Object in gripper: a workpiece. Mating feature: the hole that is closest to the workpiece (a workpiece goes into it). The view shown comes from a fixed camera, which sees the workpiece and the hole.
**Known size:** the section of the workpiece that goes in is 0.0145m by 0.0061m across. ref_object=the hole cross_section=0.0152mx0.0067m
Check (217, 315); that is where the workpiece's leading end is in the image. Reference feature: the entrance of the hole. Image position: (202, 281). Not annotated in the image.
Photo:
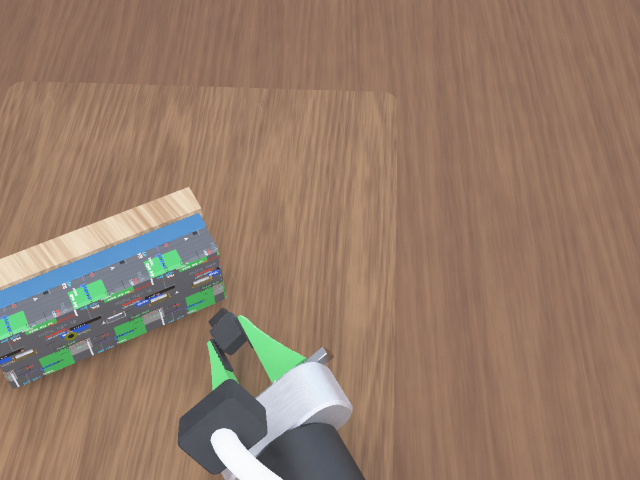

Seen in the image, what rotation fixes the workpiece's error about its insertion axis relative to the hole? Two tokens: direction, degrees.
clockwise 30
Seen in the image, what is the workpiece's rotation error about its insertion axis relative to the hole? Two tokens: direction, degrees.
anticlockwise 30
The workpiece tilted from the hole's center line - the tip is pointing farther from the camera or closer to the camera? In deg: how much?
8° farther
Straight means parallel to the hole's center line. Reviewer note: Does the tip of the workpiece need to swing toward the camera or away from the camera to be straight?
The tip needs to swing 8° toward the camera.
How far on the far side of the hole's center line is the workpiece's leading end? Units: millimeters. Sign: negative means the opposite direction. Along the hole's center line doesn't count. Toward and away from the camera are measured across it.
+1
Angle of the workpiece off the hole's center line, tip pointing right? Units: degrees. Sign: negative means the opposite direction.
-4
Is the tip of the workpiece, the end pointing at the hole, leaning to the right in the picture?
No
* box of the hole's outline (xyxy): [191, 274, 212, 288]
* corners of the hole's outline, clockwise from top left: (191, 282), (211, 274), (212, 280), (192, 288)
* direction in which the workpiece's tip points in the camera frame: [-0.49, -0.58, 0.65]
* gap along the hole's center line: 31 mm
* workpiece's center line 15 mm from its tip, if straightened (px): (226, 332)
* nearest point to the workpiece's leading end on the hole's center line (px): (219, 313)
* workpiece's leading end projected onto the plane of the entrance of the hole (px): (200, 283)
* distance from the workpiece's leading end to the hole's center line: 2 mm
